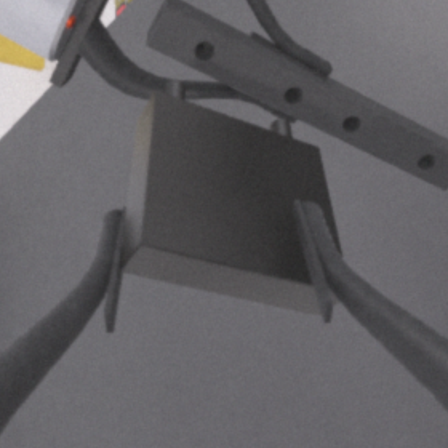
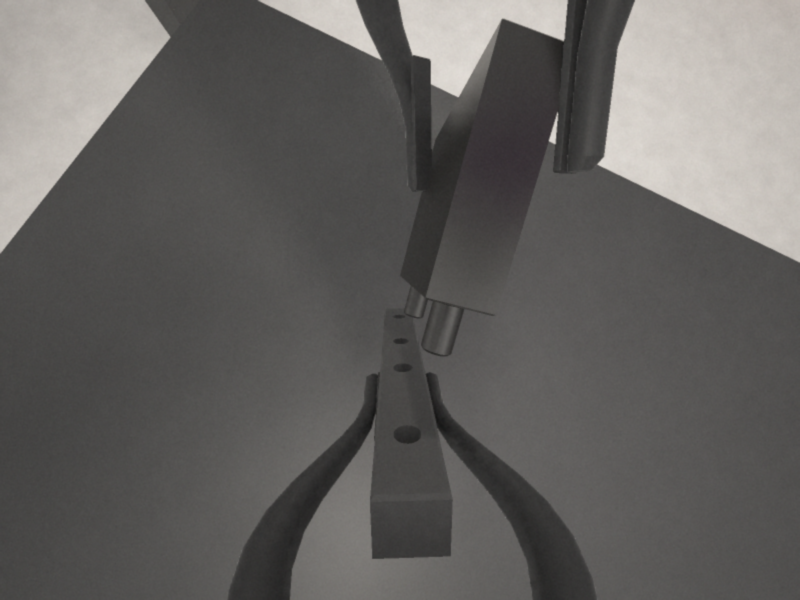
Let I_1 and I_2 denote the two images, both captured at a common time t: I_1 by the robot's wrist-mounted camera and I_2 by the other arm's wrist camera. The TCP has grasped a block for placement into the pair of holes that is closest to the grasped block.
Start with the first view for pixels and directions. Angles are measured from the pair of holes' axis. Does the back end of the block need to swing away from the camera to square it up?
No
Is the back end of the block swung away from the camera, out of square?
Yes
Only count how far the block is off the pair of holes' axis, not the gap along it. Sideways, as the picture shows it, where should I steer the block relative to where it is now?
Further right
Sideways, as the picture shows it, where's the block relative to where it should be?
Too far left
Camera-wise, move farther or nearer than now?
Farther
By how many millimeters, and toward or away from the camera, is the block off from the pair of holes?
2 mm toward the camera.
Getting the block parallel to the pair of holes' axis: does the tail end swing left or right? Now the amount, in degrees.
5.6 deg right
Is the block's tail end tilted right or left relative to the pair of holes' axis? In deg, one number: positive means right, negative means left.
-5.6
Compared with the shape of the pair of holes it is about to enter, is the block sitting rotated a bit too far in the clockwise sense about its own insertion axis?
No
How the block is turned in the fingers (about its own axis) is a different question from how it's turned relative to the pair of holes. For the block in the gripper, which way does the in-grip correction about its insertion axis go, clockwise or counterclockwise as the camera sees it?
counterclockwise
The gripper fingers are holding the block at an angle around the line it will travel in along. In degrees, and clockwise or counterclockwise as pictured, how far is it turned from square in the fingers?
27.4 degrees, clockwise
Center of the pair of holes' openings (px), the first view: [250, 74]
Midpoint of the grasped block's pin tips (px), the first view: [229, 106]
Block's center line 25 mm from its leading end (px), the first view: [232, 168]
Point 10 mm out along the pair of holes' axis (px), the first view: [253, 85]
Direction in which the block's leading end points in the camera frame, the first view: [-0.01, -0.69, 0.72]
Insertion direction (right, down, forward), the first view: [-0.04, -0.45, 0.89]
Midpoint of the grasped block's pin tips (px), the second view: [421, 329]
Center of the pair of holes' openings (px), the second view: [404, 394]
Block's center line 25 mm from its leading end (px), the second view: [446, 241]
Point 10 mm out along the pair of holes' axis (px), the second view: [404, 366]
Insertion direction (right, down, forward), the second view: [0.01, 0.97, 0.25]
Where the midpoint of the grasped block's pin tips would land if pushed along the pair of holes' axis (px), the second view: [421, 410]
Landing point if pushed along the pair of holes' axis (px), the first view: [223, 74]
